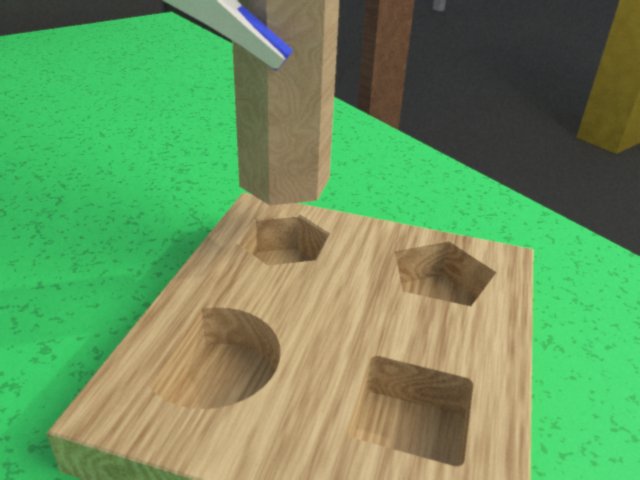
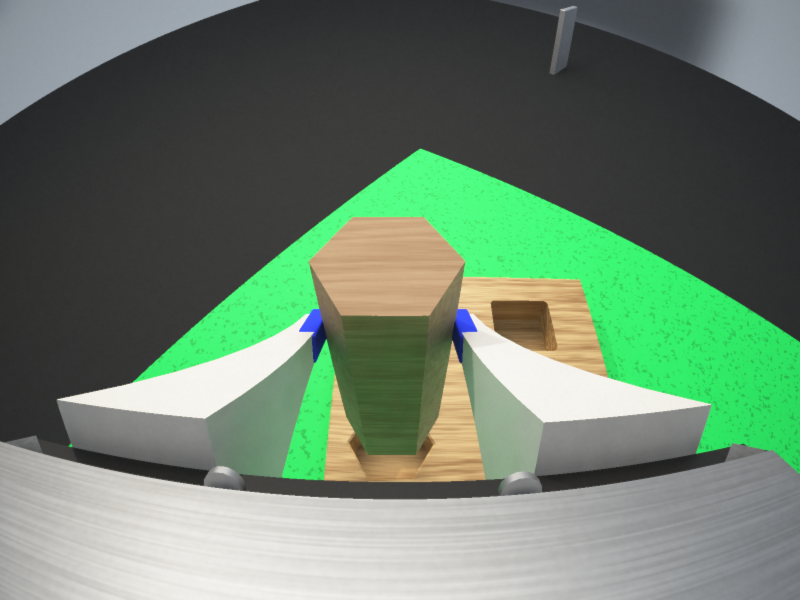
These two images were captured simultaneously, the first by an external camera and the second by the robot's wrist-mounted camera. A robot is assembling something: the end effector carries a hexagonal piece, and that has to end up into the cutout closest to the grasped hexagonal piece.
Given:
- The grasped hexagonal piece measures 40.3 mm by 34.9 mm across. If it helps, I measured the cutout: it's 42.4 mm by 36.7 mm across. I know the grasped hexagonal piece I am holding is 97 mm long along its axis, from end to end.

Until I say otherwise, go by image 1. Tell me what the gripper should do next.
Move the hexagonal piece 1 mm further from the camera. Then guide it straight in.
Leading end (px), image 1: (285, 182)
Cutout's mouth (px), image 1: (284, 238)
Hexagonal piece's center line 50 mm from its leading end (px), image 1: (285, 70)
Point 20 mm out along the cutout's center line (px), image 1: (284, 201)
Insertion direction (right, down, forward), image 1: [-0.04, 0.81, 0.58]
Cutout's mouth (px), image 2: (391, 443)
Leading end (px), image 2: (392, 417)
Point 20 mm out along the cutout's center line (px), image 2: (390, 428)
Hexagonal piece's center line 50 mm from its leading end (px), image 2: (389, 358)
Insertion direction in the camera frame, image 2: [0.00, 0.63, 0.77]
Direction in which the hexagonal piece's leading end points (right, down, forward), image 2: [0.00, 0.63, 0.77]
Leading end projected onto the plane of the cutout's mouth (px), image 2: (393, 442)
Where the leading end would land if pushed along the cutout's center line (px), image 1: (284, 239)
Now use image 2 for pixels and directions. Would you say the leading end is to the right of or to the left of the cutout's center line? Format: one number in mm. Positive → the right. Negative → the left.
1
